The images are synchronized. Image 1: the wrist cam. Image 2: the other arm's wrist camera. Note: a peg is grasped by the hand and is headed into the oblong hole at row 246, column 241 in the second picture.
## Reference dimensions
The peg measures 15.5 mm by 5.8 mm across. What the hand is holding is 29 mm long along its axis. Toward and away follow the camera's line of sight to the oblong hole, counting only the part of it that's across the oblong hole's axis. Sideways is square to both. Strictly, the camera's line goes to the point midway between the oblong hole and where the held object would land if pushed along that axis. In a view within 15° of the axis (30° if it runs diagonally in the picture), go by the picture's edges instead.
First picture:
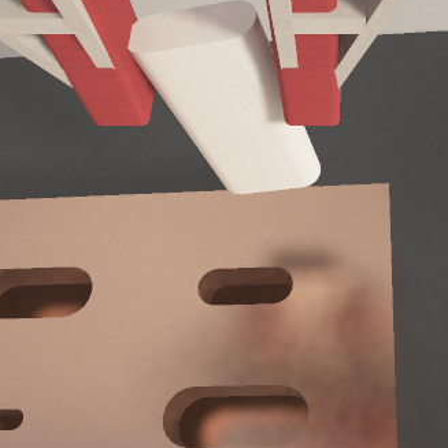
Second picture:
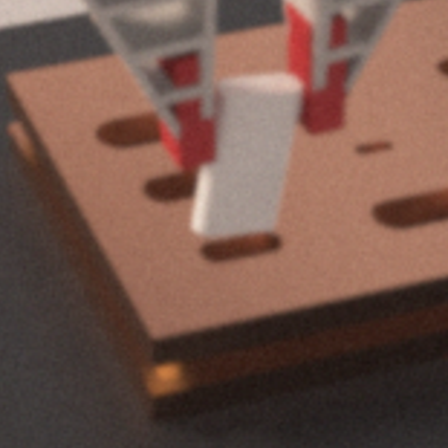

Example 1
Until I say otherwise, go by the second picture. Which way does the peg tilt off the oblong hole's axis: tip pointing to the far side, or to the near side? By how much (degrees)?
near side, 3°

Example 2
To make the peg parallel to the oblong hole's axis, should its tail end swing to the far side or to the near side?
near side

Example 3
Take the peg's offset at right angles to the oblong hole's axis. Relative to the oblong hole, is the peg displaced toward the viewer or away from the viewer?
Toward the viewer

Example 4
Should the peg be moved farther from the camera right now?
Yes

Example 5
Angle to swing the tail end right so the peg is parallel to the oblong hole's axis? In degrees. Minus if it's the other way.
-6

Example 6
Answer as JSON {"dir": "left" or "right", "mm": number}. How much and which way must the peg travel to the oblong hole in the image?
{"dir": "right", "mm": 1.6}

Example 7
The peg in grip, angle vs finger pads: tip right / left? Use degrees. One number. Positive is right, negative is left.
-11

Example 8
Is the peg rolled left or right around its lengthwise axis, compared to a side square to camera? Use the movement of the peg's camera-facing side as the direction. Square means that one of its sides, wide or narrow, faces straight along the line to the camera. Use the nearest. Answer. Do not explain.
right
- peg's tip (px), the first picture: (272, 175)
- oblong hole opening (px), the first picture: (245, 285)
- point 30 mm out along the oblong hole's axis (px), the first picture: (186, 189)
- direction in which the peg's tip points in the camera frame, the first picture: [0.19, 0.38, 0.91]
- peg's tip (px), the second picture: (234, 224)
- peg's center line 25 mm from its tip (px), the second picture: (256, 104)
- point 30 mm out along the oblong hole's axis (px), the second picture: (249, 115)
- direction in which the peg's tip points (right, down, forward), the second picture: [-0.05, 0.85, 0.52]
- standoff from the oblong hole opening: 15.4 mm
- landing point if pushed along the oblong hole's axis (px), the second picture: (230, 291)
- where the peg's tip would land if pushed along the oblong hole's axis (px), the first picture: (289, 224)
